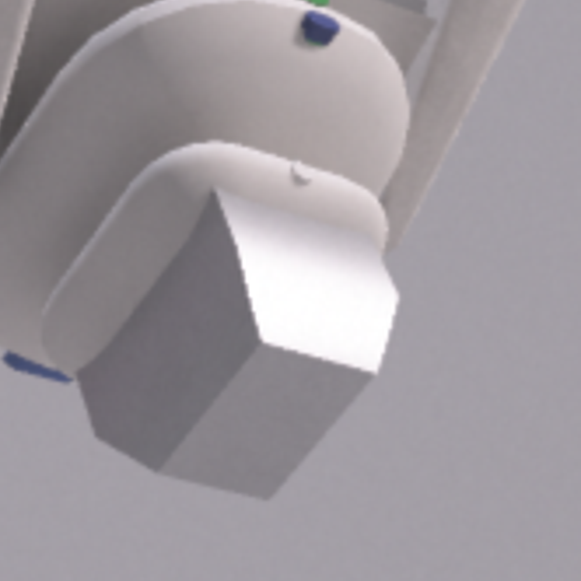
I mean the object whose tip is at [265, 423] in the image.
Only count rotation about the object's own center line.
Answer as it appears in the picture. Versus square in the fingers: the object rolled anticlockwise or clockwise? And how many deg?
clockwise, 8°
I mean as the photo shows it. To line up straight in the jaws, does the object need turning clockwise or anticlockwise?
anticlockwise
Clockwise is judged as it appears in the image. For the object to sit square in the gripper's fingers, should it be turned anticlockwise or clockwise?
anticlockwise
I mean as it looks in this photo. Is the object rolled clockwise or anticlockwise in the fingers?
clockwise
